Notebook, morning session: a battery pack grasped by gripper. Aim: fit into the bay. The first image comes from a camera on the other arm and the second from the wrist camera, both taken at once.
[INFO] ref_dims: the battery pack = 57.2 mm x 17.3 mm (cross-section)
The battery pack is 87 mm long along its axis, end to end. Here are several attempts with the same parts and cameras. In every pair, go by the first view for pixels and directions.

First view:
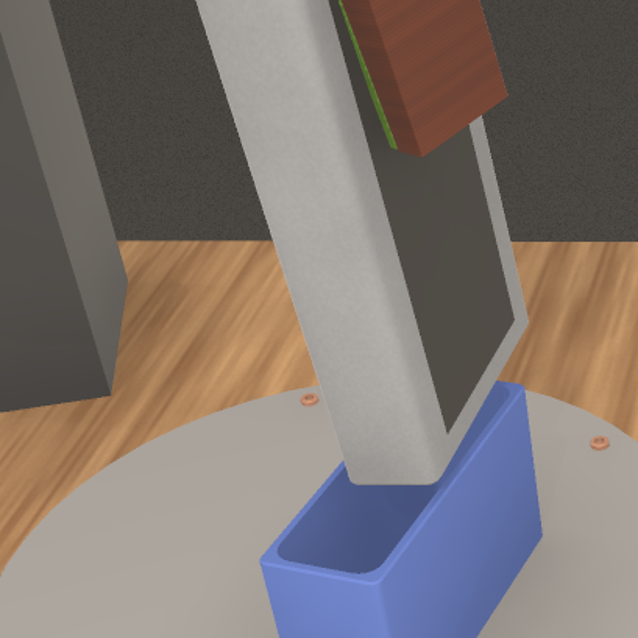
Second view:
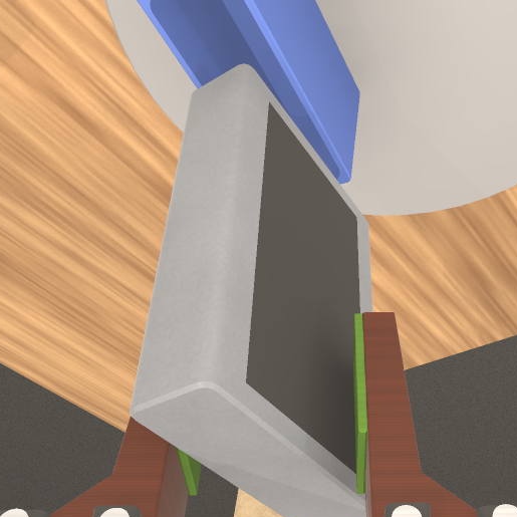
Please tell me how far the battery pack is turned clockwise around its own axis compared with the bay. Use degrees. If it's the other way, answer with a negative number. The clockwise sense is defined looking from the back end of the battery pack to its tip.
-6
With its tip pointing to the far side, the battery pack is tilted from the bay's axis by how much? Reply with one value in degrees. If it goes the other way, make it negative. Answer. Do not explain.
-3
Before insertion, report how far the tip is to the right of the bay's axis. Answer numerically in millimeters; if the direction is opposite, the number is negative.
10
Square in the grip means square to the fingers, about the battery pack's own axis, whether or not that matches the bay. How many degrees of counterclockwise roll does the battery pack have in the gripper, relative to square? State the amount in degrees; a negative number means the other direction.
30
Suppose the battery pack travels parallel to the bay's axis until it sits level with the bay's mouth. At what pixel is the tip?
x=447, y=411

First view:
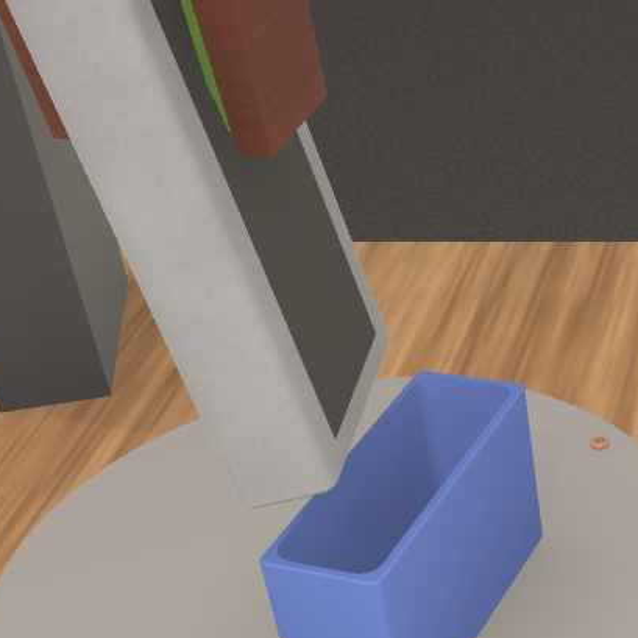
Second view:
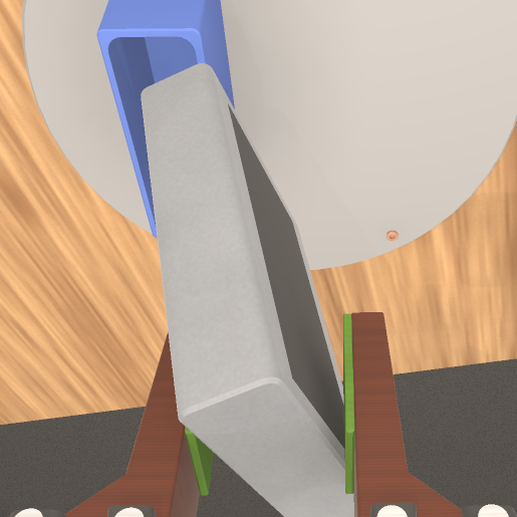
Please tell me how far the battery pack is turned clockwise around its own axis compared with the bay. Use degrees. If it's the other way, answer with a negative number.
-18
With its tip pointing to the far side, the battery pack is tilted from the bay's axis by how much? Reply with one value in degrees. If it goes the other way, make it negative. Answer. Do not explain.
-7
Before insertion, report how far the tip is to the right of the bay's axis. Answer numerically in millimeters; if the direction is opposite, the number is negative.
-12
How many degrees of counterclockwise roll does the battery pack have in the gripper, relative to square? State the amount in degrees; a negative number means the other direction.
18
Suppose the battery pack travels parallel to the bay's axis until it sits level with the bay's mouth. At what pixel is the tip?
x=329, y=454

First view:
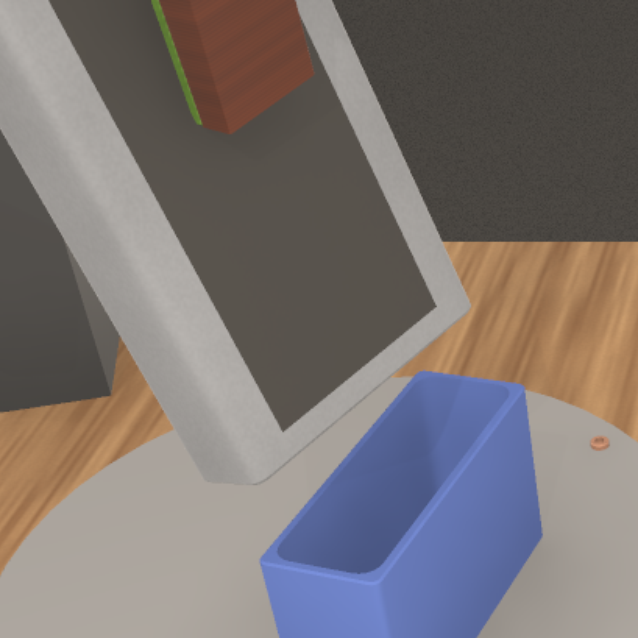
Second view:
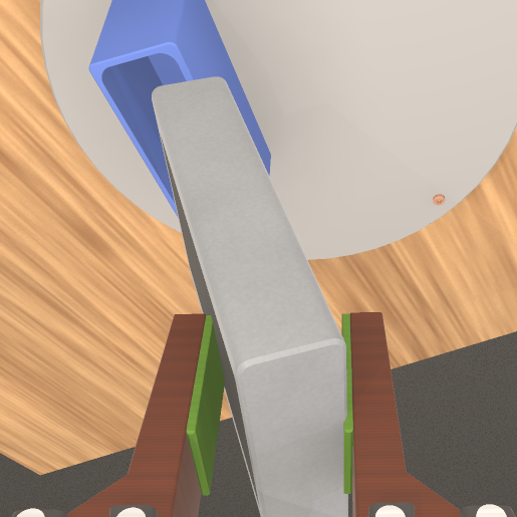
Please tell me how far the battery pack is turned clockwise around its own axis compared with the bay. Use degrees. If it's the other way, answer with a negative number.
15
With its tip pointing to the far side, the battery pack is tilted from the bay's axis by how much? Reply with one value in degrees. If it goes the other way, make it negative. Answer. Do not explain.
-10
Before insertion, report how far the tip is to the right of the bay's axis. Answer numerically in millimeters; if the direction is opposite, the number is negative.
-7
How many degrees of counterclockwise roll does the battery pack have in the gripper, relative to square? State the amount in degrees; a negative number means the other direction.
1
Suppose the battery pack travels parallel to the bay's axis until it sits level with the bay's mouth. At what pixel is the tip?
x=358, y=463

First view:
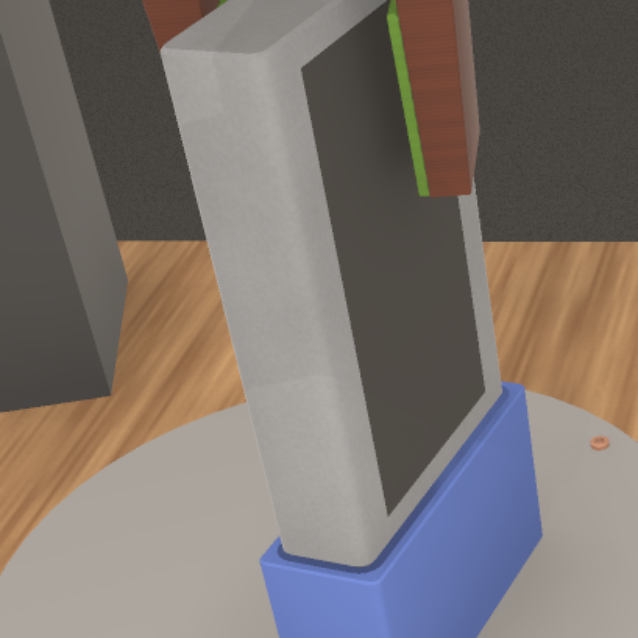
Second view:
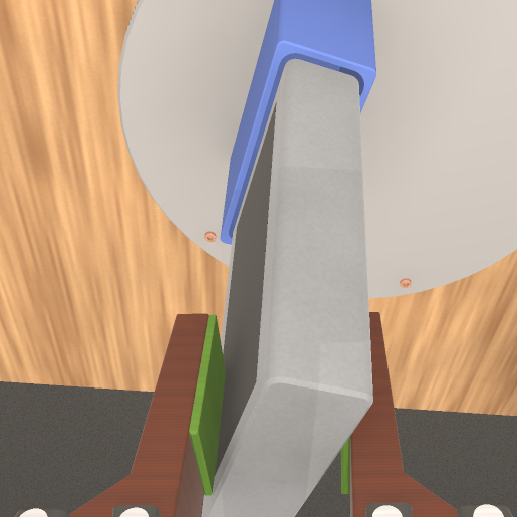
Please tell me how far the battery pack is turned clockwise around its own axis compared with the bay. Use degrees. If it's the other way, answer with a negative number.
0
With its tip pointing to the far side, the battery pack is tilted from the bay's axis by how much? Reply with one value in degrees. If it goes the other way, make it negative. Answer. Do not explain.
0
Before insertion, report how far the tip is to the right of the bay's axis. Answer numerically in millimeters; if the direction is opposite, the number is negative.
0
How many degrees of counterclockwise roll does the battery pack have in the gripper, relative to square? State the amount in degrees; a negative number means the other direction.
-19
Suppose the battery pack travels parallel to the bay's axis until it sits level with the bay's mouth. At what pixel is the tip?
x=399, y=468

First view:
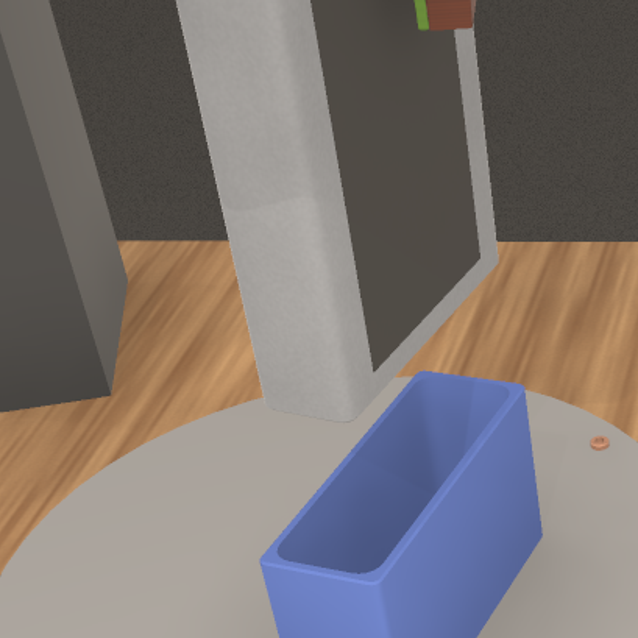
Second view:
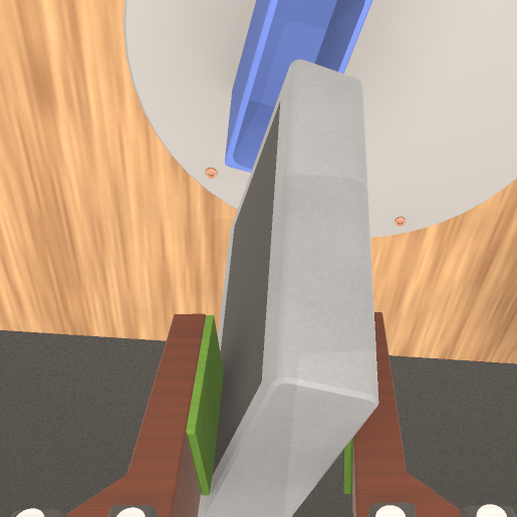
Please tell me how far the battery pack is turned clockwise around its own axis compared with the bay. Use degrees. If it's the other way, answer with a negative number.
2
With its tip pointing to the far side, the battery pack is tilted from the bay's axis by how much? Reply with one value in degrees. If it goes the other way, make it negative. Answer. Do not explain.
1
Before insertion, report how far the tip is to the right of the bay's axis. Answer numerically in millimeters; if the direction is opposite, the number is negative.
2
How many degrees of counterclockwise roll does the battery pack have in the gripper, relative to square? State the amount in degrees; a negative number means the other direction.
-21
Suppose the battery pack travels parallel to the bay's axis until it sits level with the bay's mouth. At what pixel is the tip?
x=409, y=444
